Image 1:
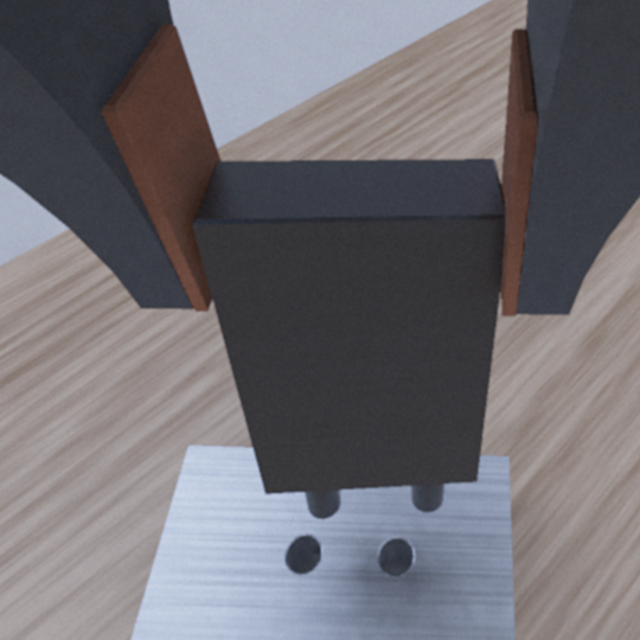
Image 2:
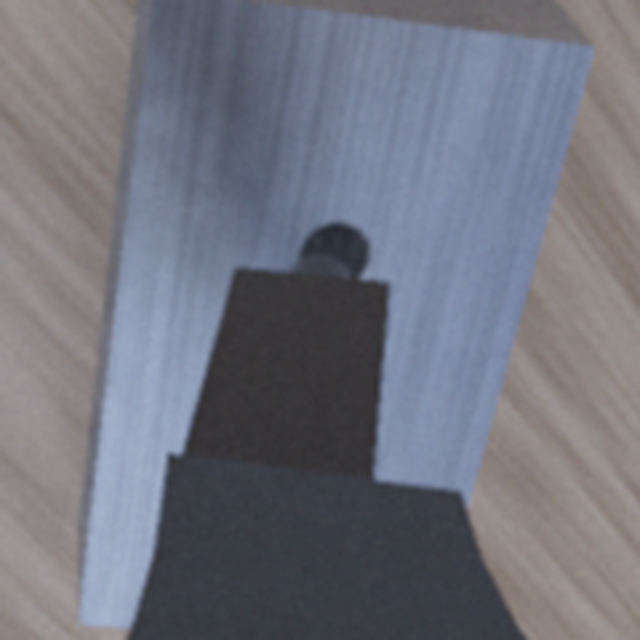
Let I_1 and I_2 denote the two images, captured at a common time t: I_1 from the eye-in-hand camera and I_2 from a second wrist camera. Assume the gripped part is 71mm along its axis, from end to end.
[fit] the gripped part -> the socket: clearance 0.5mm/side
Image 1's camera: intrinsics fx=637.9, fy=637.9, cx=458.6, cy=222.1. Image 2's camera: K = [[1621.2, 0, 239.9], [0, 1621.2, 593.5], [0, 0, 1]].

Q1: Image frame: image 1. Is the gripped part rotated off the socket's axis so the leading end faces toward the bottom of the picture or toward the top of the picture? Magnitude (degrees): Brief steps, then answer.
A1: Leading end at [376, 501]
50 mm back along its center line: [364, 312]
If it were straight, that would be at [354, 374]
The difference has a component of 65.8 px toward the top of the picture
At about 6.82 px/mm, that's 65.8 / 6.82 = 9.6 mm
Its back end leans asin(9.6 / 50) = 11° that way, so its leading end points toward the bottom of the picture
Answer: 11° down
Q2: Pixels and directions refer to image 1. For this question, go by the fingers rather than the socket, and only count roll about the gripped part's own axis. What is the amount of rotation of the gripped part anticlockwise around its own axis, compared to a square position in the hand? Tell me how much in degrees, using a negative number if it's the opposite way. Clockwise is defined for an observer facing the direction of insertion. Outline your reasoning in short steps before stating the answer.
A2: Across its leading end, its midline runs from [308, 505] to [443, 497]
Square in the fingers, that would run from [309, 499] to [443, 504]
So it's rolled about 6° anticlockwise
Answer: 6
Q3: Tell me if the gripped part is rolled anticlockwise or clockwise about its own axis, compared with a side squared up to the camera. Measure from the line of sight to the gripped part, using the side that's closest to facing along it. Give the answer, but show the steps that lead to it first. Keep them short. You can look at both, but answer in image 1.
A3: Across its leading end, its midline runs from [308, 505] to [443, 497]
Square to the camera, that would run from [308, 510] to [442, 493]
So it's rolled about 4° clockwise
Answer: Clockwise
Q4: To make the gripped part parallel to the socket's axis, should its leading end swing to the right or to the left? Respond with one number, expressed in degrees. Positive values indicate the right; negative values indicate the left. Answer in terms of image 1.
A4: 0
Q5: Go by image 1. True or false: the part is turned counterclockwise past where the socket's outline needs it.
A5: True
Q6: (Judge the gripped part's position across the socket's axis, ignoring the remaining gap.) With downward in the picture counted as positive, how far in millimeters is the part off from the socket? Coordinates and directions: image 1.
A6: -4.3 mm
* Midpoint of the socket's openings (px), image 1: [349, 555]
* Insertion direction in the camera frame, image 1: [-0.04, 0.65, 0.76]
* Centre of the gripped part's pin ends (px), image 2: [310, 380]
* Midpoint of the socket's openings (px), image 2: [318, 341]
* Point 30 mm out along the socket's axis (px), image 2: [359, 497]
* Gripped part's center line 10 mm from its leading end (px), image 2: [301, 432]
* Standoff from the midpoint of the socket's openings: 20.5 mm
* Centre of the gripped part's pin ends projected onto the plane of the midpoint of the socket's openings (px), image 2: [286, 283]
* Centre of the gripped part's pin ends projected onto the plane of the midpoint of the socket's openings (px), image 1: [381, 532]
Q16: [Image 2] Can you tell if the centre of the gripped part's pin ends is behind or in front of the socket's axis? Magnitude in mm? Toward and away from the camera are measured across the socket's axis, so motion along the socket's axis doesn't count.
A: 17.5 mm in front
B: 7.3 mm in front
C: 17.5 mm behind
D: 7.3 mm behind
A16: B
